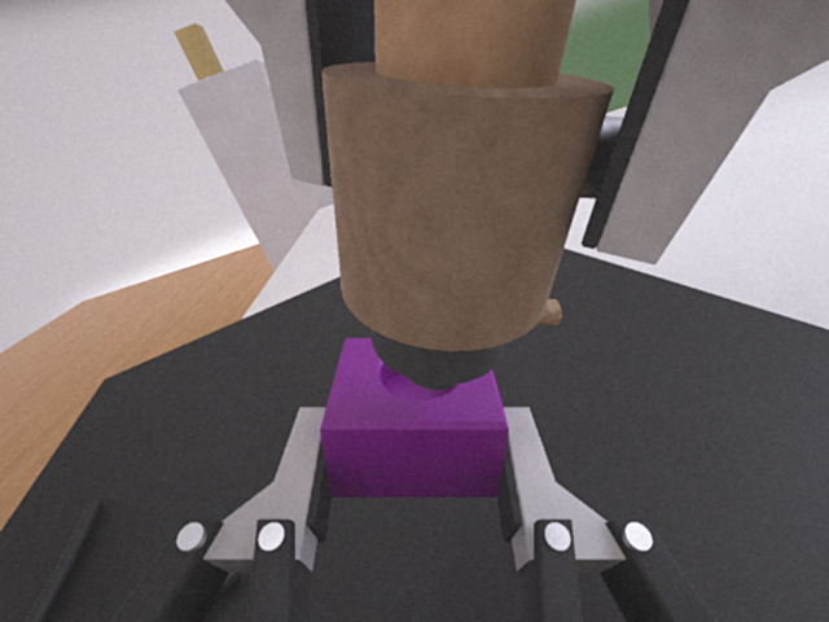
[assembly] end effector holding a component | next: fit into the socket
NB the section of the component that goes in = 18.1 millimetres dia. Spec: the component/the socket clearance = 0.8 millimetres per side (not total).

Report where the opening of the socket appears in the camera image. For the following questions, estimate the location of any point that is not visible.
x=419, y=369

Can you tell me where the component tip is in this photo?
x=434, y=364

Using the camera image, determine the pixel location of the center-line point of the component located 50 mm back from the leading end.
x=464, y=79

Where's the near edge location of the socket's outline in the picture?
x=418, y=397

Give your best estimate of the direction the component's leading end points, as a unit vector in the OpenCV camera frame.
[-0.04, 0.80, 0.60]

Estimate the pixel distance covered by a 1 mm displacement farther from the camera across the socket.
2.6

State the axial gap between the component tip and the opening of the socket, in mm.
11 mm

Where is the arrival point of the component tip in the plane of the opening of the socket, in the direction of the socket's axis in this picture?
x=433, y=405

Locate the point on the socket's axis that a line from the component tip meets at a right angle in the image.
x=419, y=331

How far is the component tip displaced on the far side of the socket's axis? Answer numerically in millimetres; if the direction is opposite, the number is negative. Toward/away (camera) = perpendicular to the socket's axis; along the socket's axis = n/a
-12

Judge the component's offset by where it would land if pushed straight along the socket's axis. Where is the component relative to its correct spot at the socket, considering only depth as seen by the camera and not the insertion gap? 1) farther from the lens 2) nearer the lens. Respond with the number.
2

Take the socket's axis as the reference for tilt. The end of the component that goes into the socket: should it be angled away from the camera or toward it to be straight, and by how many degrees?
Toward the camera, 7°

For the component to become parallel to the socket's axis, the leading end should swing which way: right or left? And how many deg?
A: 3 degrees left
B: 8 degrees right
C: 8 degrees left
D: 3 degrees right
D
